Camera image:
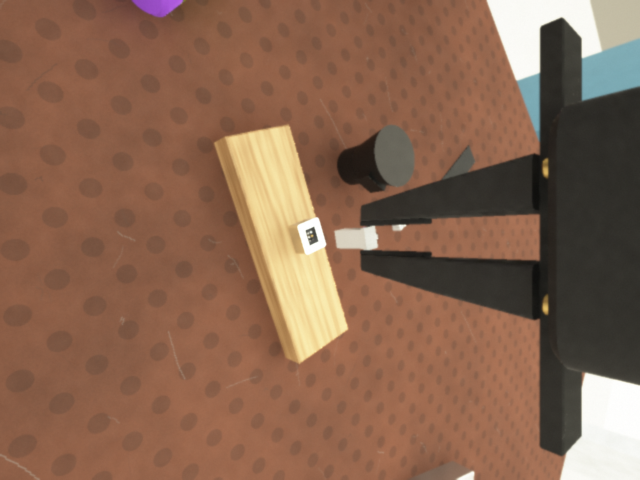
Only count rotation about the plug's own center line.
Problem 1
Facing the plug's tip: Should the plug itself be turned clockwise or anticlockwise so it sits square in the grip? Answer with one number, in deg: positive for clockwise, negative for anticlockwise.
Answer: -11
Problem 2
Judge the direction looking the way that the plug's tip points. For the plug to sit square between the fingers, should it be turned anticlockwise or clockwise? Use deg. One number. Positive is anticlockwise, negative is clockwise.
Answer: -11
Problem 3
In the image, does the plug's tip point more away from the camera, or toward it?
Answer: away
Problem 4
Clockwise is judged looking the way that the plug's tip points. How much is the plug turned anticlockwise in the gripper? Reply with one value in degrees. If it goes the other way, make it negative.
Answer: 11
